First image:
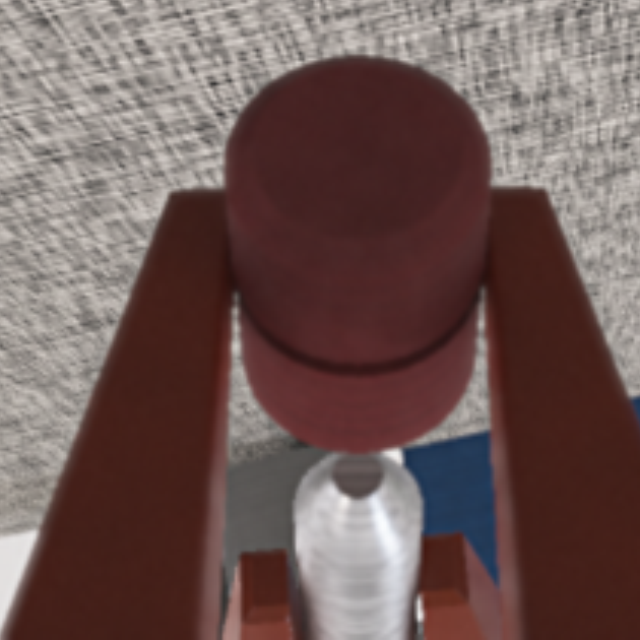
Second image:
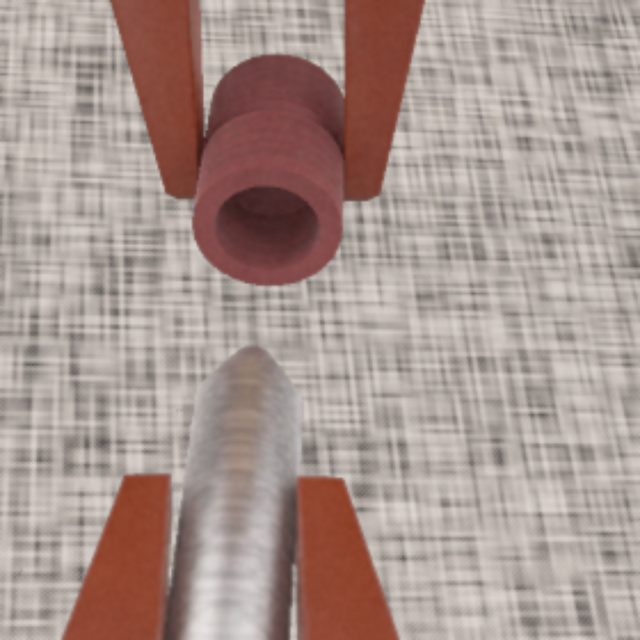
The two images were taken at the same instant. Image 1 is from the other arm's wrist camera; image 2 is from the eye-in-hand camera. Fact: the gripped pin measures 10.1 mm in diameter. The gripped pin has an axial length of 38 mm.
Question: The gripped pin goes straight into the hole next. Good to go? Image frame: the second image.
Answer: Yes. It's lined up and straight, so push it straight in.
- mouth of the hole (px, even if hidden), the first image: (358, 343)
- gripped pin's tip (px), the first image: (357, 475)
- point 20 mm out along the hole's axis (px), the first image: (359, 471)
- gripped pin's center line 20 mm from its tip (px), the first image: (359, 579)
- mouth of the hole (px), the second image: (267, 228)
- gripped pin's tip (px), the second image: (252, 361)
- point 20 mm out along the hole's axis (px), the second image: (254, 356)
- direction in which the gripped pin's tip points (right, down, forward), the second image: [0.07, -0.65, 0.76]
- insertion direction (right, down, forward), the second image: [0.07, -0.65, 0.76]
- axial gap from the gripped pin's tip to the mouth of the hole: 20.7 mm
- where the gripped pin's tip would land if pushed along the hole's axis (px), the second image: (265, 228)
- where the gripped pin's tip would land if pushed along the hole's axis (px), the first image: (356, 343)
